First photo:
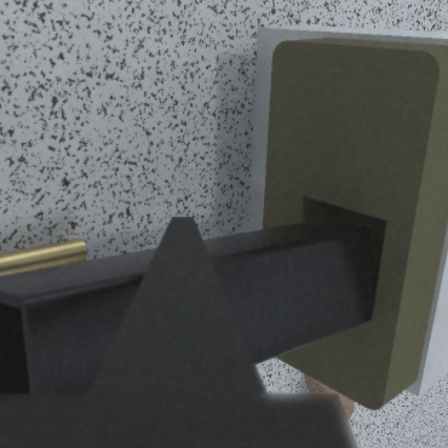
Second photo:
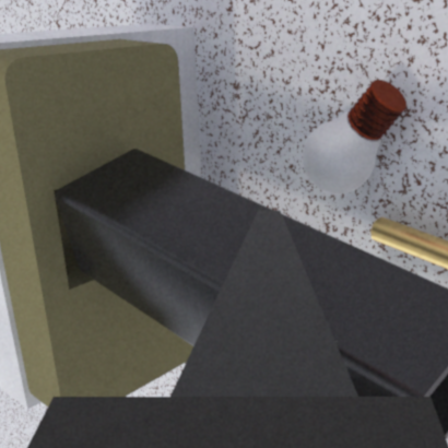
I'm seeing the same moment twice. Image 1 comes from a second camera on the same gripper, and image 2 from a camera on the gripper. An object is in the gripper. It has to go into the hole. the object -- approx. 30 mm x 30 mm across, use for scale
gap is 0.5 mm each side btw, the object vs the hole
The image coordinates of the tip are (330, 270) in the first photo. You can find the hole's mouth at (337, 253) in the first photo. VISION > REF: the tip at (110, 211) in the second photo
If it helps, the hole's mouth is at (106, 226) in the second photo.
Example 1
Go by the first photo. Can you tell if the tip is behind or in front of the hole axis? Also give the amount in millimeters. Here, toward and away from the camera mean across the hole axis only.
4 mm behind
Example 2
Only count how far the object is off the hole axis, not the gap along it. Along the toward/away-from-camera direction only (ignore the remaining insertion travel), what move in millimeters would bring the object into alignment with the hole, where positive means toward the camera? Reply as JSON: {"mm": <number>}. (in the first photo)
{"mm": 4}
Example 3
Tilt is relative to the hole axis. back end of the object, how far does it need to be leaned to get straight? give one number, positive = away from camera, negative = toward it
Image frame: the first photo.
+4°
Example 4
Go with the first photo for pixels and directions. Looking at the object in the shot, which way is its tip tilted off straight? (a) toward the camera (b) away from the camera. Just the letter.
b
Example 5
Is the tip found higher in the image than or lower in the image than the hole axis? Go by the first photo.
lower
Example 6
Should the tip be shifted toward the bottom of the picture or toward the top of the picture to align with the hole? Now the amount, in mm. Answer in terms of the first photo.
4 mm up
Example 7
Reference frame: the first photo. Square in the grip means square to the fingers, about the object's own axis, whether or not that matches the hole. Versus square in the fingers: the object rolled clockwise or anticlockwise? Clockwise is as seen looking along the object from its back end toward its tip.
anticlockwise
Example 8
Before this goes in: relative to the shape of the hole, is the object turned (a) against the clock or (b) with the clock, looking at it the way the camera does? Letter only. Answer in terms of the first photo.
a
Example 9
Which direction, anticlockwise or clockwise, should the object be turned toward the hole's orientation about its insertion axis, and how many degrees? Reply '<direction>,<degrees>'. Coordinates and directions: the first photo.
clockwise,14
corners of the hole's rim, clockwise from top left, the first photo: (303, 195), (386, 220), (372, 313), (296, 280)
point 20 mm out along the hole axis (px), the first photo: (297, 270)
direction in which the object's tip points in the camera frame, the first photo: [0.75, -0.16, 0.64]
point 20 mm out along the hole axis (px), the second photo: (148, 243)
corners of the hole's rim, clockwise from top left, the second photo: (53, 190), (143, 166), (151, 257), (69, 289)
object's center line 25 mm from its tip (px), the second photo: (165, 241)
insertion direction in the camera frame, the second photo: [-0.75, -0.28, 0.60]
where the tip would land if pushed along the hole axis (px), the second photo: (105, 209)
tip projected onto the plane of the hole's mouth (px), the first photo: (335, 268)
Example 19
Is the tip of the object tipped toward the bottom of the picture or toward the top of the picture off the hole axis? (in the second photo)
up
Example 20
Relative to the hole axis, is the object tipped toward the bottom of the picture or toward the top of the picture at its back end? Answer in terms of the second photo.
down
